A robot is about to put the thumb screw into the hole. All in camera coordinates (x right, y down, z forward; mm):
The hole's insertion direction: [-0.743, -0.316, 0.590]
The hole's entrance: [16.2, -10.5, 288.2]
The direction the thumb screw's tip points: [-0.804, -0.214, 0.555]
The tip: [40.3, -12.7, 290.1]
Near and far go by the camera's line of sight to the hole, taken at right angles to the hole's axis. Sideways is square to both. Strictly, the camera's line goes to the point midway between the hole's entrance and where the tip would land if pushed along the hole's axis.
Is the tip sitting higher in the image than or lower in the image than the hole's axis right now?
higher

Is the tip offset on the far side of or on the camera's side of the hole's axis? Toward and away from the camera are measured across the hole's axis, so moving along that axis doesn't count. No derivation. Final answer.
far side

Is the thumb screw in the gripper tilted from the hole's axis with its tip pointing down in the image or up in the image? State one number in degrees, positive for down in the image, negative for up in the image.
+7

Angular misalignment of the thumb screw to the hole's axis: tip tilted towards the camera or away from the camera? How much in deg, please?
3 deg towards
